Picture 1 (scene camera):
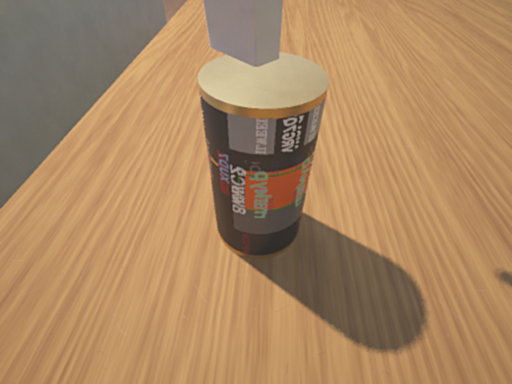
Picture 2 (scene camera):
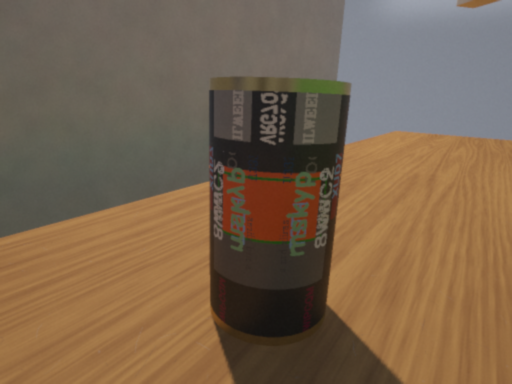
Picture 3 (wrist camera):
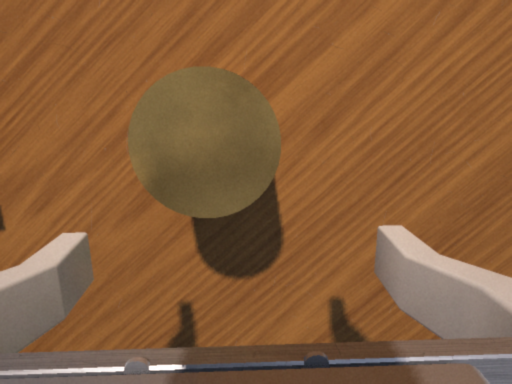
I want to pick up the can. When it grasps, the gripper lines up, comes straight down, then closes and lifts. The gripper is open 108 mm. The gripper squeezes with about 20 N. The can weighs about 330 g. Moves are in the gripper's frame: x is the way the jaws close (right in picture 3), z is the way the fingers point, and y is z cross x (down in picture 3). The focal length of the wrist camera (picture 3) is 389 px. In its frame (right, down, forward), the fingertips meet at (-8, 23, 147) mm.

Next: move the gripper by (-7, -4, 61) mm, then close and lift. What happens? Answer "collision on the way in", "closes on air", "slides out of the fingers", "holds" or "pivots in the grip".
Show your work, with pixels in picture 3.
Open fingertips: (119, 200) and (325, 196)
Their height above the table: 93 mm
Way in: clear.
The fingers overlap it by 29 mm from their tips.
They meet a corner or a slope.
That's too steep for friction to hold.
Answer: slides out of the fingers

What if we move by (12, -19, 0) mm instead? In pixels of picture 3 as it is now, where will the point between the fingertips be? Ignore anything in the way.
(266, 205)

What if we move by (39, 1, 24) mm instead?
(324, 231)
